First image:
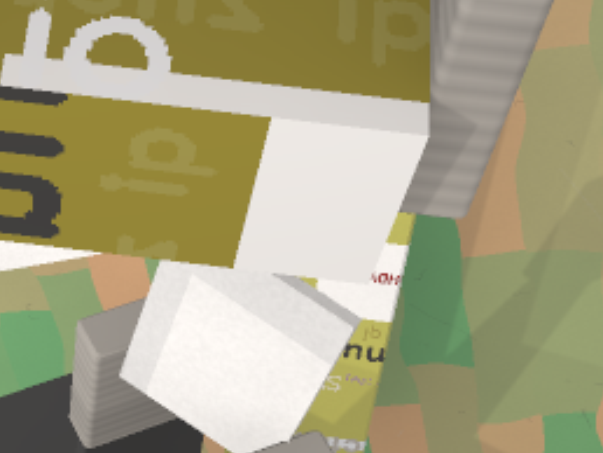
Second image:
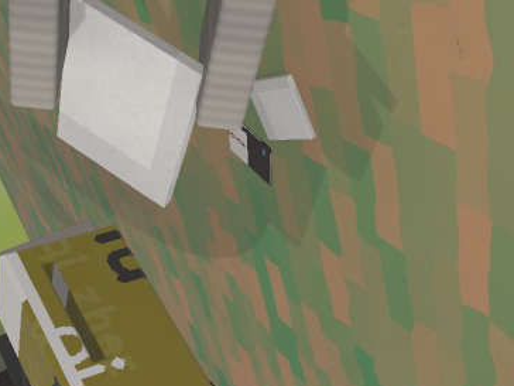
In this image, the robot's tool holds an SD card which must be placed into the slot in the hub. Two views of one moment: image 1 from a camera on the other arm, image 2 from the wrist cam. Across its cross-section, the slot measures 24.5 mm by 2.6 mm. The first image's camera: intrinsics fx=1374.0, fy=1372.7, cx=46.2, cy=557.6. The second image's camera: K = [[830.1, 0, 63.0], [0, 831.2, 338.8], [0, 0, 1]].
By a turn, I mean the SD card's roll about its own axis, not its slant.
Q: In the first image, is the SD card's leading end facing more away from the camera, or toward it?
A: Toward

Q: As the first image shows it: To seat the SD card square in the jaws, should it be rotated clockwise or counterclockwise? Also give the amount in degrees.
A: Clockwise, 31 degrees

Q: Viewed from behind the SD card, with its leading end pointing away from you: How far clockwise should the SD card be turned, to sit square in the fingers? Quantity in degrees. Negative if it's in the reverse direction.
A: -31

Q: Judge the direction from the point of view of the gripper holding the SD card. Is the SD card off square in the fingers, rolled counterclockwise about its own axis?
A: No

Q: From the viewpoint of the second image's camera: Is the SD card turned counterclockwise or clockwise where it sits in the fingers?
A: Clockwise
